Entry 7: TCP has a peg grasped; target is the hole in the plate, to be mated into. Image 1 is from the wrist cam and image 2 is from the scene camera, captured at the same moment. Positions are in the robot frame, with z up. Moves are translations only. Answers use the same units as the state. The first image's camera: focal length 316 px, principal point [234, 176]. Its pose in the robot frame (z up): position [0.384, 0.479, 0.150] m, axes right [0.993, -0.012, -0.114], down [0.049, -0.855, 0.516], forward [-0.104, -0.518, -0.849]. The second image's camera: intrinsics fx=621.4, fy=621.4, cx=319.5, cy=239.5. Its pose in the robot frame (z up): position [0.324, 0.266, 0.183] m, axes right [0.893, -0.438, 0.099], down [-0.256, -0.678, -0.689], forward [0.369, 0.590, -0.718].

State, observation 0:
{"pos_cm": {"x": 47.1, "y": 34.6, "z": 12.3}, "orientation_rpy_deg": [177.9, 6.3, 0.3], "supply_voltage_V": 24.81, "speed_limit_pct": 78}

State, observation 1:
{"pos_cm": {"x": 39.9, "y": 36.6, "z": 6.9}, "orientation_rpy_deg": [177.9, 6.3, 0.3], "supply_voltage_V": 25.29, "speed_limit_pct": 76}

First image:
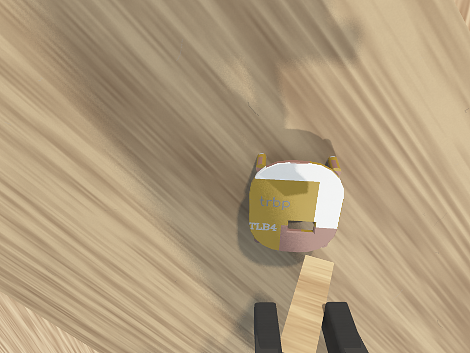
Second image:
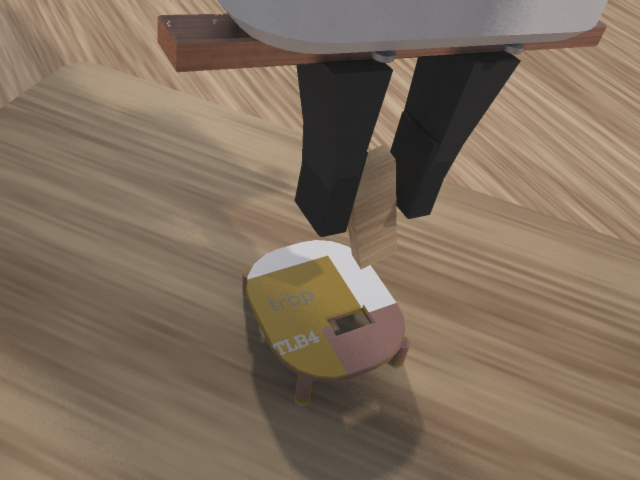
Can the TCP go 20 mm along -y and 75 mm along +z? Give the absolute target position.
{"x": 39.9, "y": 34.6, "z": 14.4}
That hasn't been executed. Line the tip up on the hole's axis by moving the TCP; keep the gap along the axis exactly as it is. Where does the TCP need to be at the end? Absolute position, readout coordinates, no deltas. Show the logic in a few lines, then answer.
Now at {"x": 39.9, "y": 36.6, "z": 6.9}
Move by {"x": -0.6, "y": -0.3, "z": 0.0}
x: 39.9 - 0.6 = 39.3
y: 36.6 - 0.3 = 36.3
z: 6.9 + 0.0 = 6.9
Answer: {"x": 39.3, "y": 36.3, "z": 6.9}
